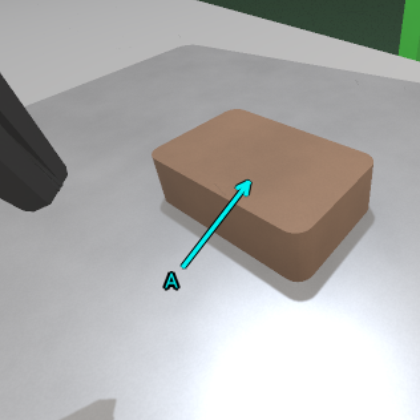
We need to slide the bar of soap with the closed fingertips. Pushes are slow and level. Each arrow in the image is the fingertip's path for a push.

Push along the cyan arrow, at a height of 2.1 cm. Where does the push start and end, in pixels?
From [183, 266] to [248, 182]

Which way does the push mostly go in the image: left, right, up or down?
up

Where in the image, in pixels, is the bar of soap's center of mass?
[261, 178]

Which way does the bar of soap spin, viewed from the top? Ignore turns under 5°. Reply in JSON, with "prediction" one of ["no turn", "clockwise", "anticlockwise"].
{"prediction": "no turn"}
